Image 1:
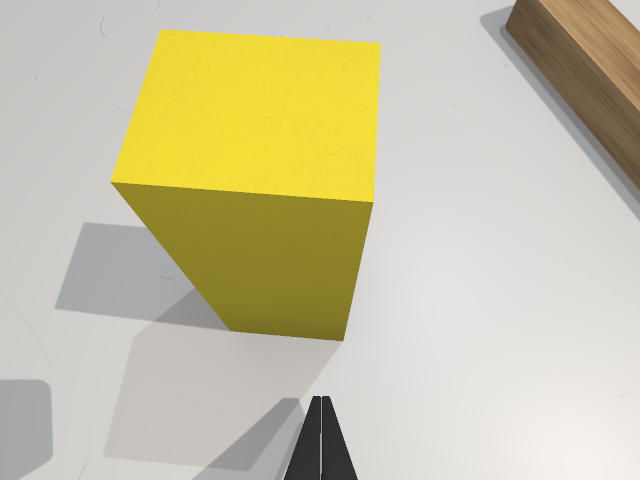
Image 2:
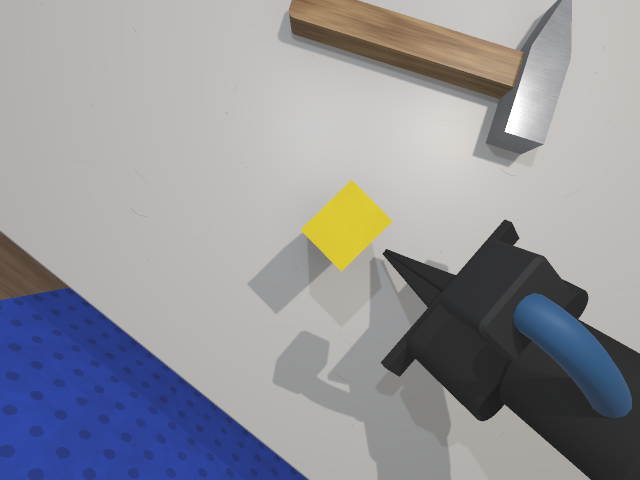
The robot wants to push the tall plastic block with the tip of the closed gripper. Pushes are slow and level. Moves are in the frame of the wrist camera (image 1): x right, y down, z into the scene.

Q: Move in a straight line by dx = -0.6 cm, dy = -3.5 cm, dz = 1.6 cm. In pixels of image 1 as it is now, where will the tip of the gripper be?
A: (303, 285)

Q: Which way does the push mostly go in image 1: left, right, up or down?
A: up

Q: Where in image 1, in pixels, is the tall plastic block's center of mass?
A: (280, 234)

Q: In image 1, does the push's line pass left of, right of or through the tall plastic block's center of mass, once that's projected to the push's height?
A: Right of it

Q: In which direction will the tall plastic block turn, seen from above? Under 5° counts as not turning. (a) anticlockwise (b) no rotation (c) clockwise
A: a

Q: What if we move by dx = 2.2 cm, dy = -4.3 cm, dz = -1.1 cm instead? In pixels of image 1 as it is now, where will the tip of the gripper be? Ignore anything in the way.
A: (401, 267)

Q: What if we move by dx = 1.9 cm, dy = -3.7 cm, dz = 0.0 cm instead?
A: (383, 283)

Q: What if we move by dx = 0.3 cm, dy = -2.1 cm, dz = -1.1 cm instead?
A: (333, 345)

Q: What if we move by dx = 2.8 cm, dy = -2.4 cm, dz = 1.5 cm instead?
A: (404, 319)
